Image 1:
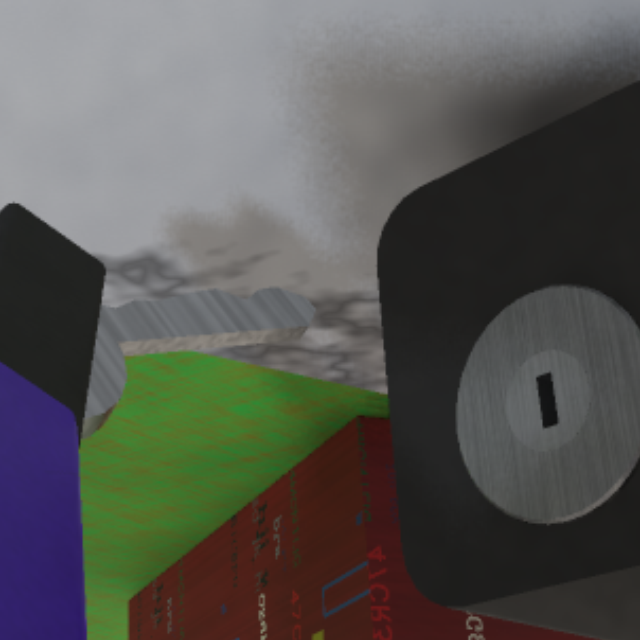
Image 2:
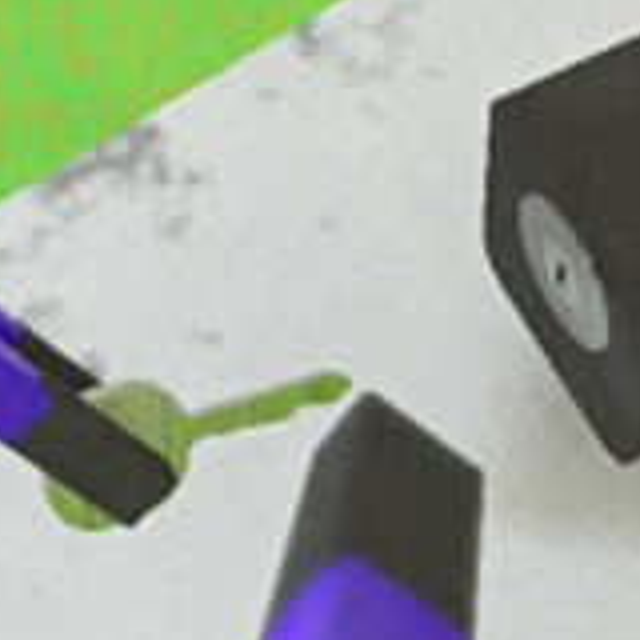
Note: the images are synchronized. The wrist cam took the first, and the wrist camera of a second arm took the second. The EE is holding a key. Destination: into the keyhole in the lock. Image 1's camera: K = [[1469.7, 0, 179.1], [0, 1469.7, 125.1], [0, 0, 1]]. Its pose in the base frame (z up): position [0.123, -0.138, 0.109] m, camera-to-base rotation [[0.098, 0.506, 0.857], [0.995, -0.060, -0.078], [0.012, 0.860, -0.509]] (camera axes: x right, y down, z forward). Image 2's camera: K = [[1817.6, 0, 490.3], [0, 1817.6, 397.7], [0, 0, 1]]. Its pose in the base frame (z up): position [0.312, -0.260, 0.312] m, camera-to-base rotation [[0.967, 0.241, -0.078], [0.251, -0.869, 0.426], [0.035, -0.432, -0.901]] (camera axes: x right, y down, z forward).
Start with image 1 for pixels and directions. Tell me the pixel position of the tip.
(306, 310)

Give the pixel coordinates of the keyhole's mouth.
(547, 400)

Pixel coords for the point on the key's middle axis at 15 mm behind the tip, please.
(204, 317)

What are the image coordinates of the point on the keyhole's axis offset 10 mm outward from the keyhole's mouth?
(493, 381)

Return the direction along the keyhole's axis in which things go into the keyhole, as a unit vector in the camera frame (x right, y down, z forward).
[0.76, 0.32, 0.56]

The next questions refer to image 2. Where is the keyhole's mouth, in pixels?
(561, 274)

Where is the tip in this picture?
(348, 380)

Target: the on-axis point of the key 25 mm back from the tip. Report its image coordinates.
(210, 425)

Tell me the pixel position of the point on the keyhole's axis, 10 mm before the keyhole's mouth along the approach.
(509, 299)

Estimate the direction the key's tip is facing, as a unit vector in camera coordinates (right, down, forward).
[0.81, -0.28, 0.51]

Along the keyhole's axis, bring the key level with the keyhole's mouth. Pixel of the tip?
(561, 277)

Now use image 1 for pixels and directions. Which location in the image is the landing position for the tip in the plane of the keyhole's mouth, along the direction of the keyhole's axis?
(544, 394)

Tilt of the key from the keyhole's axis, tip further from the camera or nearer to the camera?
further

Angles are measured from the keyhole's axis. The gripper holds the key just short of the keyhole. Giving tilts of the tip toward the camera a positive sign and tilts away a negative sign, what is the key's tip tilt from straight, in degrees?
-9°

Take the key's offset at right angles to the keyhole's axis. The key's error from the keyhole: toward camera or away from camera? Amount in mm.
Away from camera, 0.7 mm.

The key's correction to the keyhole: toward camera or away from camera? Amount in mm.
Toward camera, 0.7 mm.

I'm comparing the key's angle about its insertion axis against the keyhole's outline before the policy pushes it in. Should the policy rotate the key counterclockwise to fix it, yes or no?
No.

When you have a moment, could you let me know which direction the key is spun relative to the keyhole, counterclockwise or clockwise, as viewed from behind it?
Counterclockwise

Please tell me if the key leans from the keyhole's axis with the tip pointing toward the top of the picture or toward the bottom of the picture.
up

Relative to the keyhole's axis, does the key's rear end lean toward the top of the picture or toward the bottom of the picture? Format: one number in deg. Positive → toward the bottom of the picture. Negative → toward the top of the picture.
15

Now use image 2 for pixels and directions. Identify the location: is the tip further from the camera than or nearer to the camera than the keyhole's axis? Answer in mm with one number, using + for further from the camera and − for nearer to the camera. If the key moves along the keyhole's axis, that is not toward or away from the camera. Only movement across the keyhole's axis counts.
0.7

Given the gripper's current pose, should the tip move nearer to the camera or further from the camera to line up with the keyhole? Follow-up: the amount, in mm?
0.7 mm nearer

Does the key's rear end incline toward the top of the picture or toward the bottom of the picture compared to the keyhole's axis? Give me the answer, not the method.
up
